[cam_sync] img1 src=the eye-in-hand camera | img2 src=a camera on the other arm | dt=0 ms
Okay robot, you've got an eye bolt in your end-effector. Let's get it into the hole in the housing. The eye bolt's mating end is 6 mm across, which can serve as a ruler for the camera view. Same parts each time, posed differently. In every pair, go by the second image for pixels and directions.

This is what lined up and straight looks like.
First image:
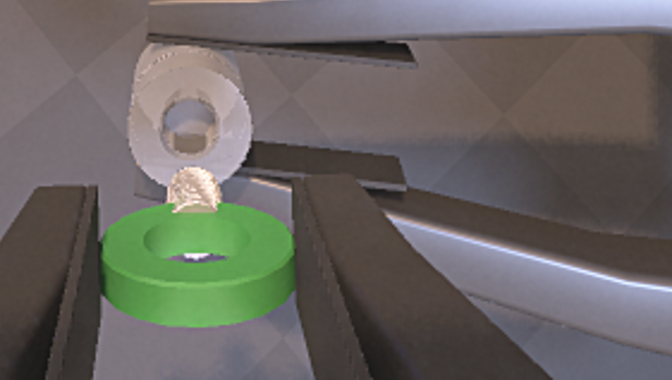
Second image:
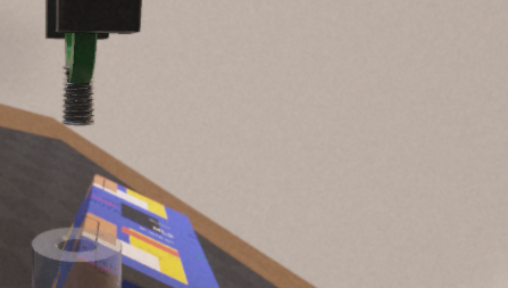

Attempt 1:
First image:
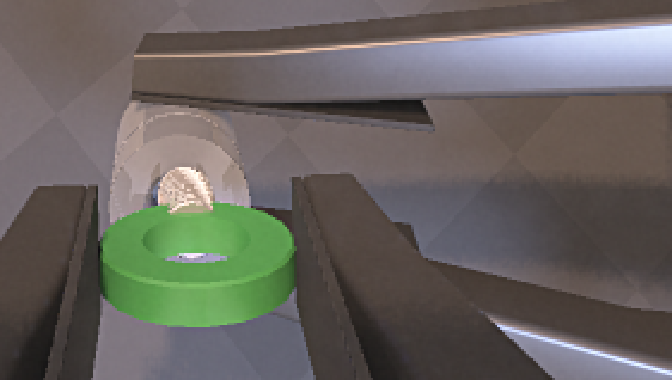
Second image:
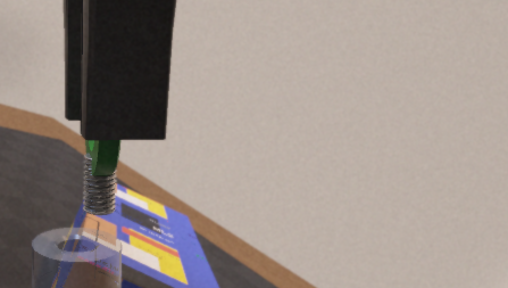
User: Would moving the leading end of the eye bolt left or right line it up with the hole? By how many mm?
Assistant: Left, 4 mm
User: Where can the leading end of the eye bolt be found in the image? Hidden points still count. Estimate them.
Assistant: (99, 209)

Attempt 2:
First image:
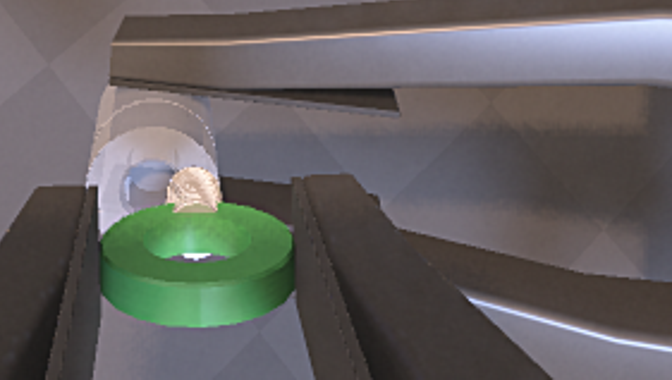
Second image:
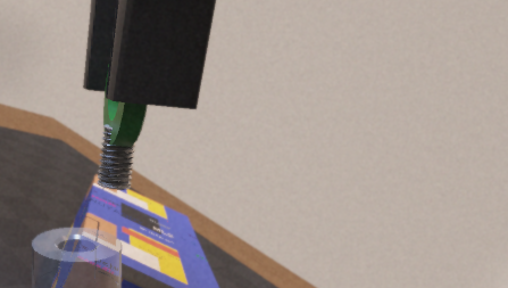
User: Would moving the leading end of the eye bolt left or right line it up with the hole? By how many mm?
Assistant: Left, 6 mm
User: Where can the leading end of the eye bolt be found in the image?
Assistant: (113, 185)

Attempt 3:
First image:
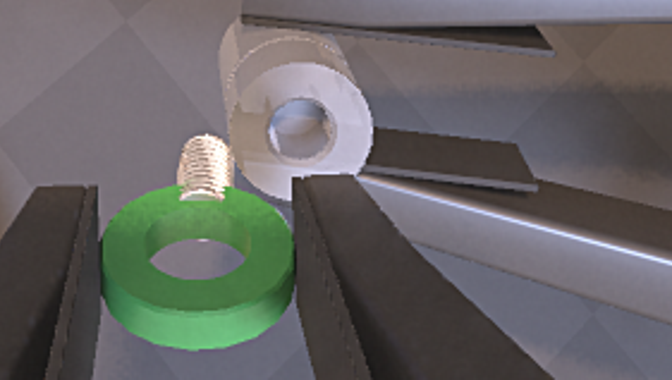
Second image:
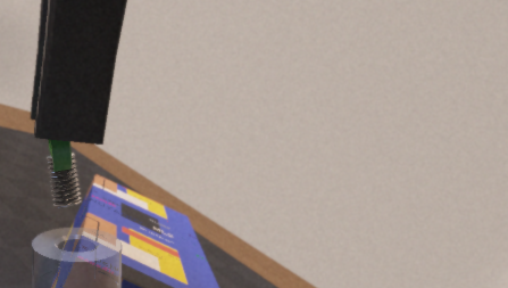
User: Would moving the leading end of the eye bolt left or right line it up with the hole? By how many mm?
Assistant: Right, 2 mm
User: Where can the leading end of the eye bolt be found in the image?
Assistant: (67, 203)

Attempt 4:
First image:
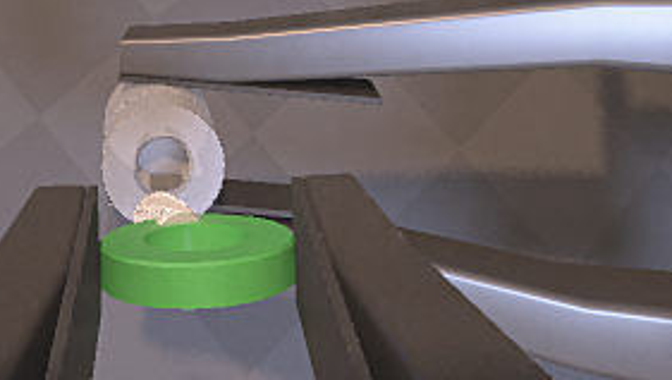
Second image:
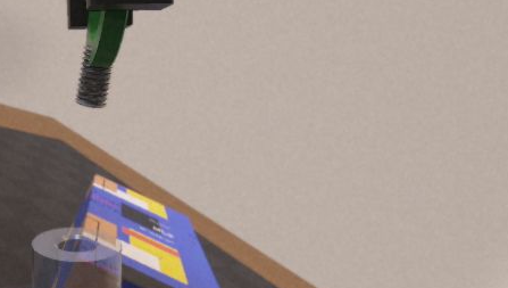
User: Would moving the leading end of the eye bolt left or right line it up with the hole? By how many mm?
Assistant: Left, 2 mm
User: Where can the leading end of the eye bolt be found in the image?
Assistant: (90, 103)
